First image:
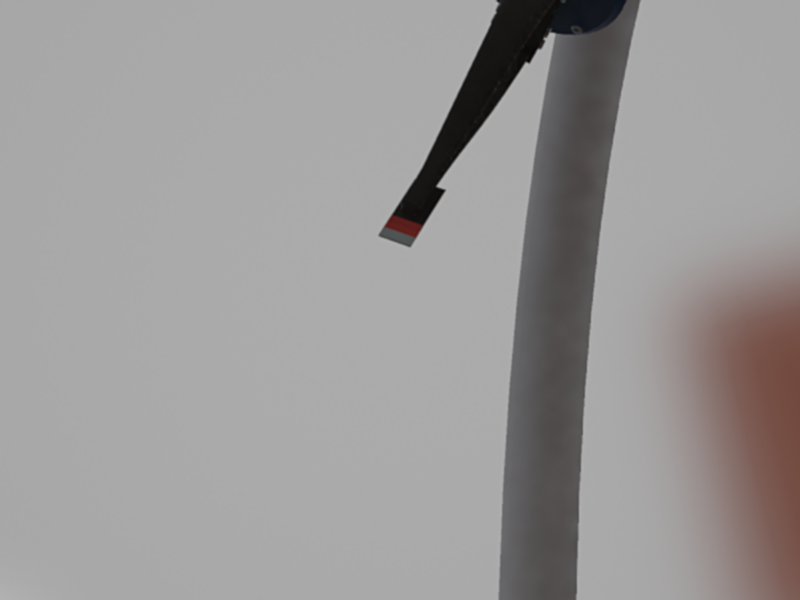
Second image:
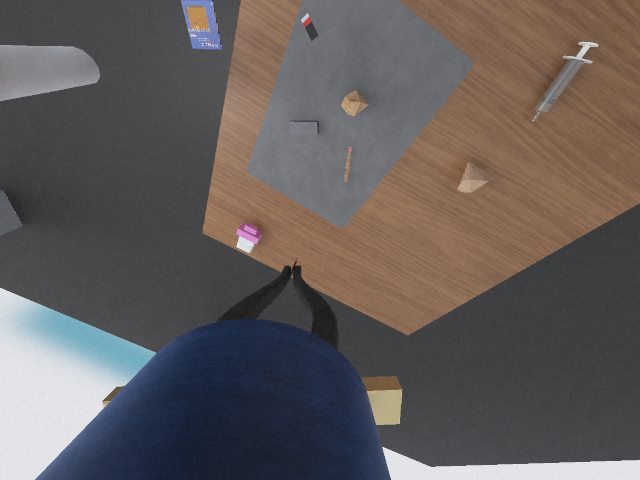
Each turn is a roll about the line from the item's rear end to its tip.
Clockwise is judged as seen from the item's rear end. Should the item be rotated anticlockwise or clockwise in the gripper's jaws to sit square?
Anticlockwise
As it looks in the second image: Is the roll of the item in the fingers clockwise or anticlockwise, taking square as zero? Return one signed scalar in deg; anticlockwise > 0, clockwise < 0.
-18.1
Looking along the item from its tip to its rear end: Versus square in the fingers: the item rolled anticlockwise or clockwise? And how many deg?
18.1° anticlockwise
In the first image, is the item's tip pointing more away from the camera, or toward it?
Toward
